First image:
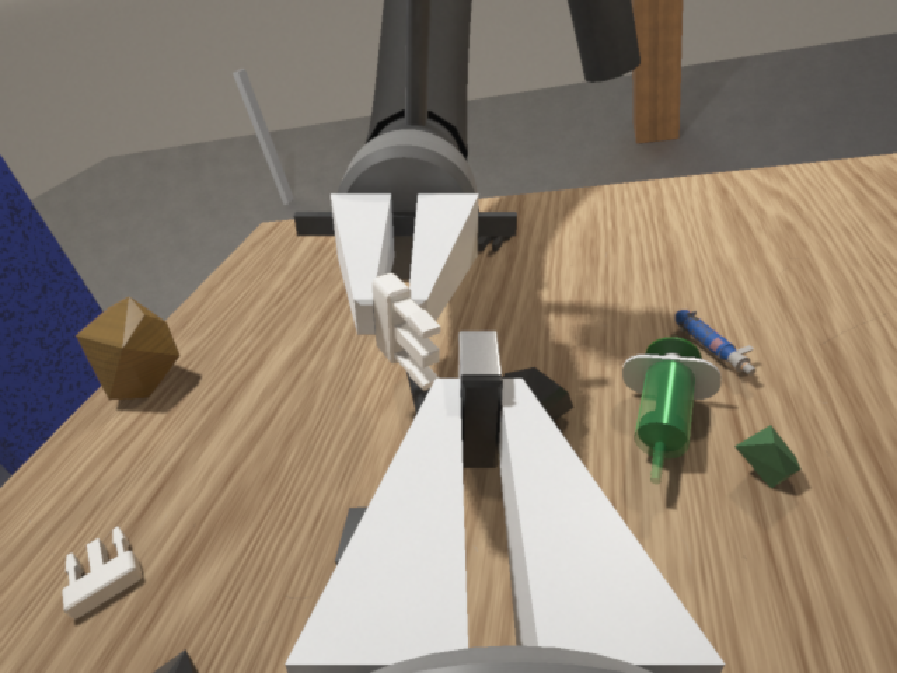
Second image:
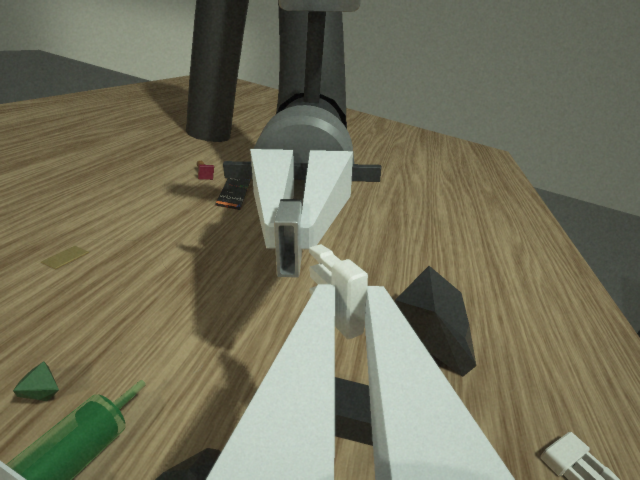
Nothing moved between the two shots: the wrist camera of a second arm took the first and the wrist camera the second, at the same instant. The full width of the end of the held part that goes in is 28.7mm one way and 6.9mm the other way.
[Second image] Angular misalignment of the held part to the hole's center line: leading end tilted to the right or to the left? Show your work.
Leading end at [315, 269]
30 mm back along its center line: [350, 301]
If it were straight, that would be at [312, 310]
The difference has a component of 36.9 px to the right
At about 2.34 px/mm, that's 36.9 / 2.34 = 15.8 mm
Its back end leans asin(15.8 / 30) = 32° that way, so its leading end points to the left
Answer: Left

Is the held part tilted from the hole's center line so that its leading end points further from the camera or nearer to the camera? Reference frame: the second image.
Further

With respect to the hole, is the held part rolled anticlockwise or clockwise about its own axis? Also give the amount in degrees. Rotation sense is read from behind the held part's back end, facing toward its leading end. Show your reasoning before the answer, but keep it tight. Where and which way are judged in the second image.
Across its leading end, its midline runs from [309, 271] to [321, 267]
Matched to the hole, that would run from [309, 271] to [321, 267]
So it's rolled about 0°
Answer: 0°
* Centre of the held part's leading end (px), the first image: [431, 359]
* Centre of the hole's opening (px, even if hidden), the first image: [476, 374]
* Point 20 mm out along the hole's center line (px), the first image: [474, 340]
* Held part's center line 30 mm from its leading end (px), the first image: [391, 317]
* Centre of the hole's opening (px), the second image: [287, 250]
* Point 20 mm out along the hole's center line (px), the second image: [282, 274]
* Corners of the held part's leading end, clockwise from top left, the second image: [308, 247], [321, 244], [321, 289], [309, 293]
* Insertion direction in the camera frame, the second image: [0.04, -0.52, 0.85]
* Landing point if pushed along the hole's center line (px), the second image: [316, 255]
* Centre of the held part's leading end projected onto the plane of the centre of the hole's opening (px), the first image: [430, 380]

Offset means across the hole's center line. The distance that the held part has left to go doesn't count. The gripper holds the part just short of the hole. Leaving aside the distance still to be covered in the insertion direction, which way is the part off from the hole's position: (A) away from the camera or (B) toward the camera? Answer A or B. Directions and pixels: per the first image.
A

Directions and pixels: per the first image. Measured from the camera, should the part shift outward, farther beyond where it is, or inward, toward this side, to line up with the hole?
Inward

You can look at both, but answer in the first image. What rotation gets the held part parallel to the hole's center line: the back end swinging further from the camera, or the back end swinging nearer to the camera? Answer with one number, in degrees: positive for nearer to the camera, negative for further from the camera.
-4

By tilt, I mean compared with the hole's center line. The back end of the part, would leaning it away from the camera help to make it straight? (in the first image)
Yes

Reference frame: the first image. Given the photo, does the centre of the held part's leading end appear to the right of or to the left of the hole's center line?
Left

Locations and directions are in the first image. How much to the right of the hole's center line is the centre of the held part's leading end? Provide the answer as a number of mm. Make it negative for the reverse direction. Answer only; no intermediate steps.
-15.0
